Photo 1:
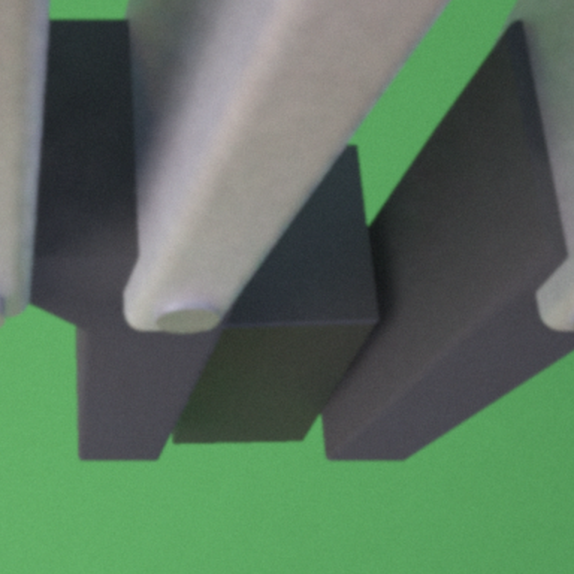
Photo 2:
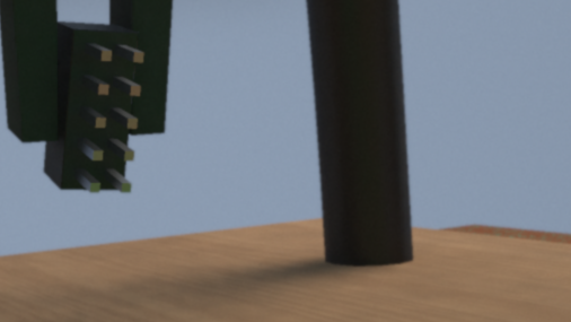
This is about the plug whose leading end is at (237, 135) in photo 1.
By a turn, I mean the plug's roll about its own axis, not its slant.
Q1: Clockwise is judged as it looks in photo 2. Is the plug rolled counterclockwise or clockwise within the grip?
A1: Clockwise

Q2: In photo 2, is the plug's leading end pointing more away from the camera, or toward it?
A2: Toward
